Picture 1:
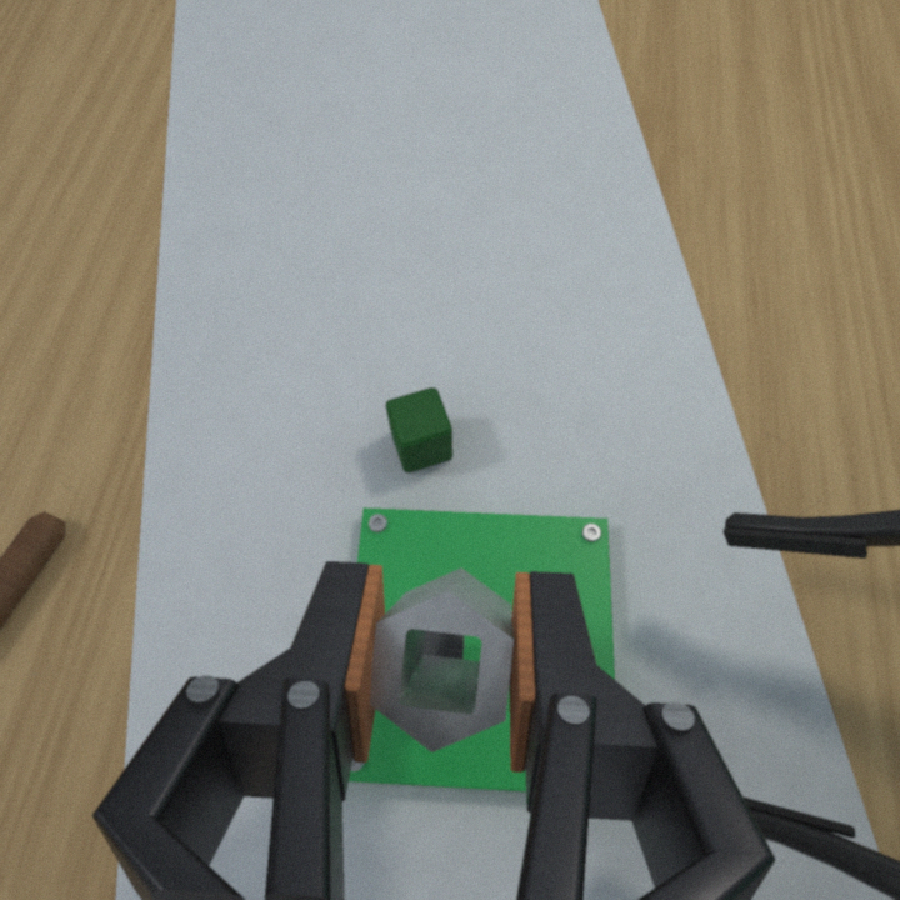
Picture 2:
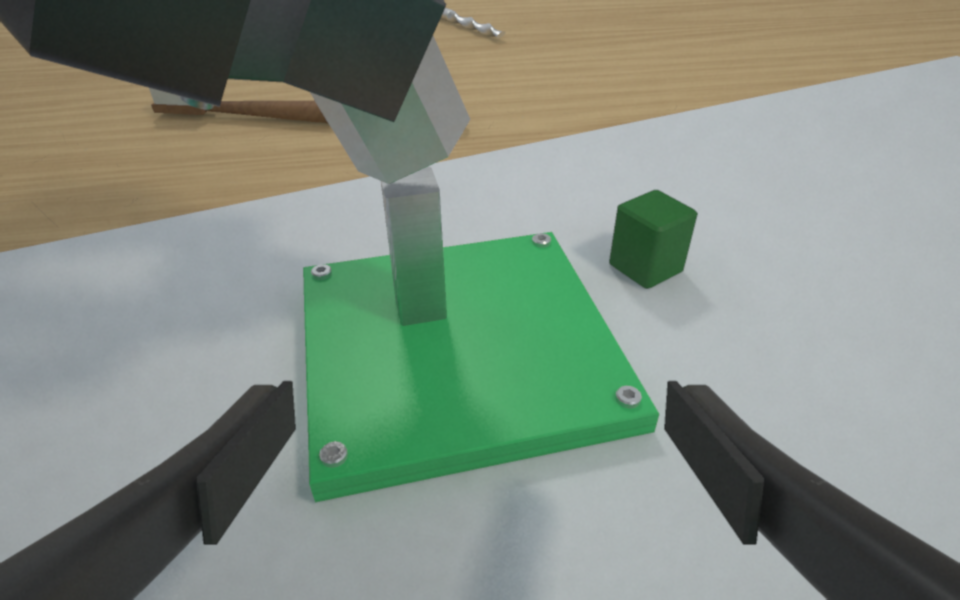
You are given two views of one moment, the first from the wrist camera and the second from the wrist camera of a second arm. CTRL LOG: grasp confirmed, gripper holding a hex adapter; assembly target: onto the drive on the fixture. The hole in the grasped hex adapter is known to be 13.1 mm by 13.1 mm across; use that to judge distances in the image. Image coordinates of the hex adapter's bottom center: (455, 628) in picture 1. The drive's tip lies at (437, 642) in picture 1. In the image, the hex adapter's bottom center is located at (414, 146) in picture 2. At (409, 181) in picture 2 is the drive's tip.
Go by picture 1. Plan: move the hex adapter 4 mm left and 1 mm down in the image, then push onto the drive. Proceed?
No. Tilt the hex adapter's tail end 4 degrees right and 21 degrees up in the image, pivoting on its bottom. Roll it 4 degrees counterclockwise, as seen from its tail end. Then make that move, and push it straight on.
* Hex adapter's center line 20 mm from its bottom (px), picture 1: (448, 648)
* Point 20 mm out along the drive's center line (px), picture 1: (434, 626)
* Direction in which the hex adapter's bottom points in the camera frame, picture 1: [0.08, 0.06, 1.00]
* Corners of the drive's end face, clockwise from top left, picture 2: (379, 172), (431, 166), (440, 191), (385, 198)
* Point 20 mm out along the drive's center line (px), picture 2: (401, 98)
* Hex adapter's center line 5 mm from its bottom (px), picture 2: (403, 127)
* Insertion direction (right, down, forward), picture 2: [0.01, 0.77, 0.64]
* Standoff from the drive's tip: 11 mm
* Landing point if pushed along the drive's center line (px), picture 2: (417, 190)
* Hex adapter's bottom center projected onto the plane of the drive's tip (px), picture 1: (455, 637)
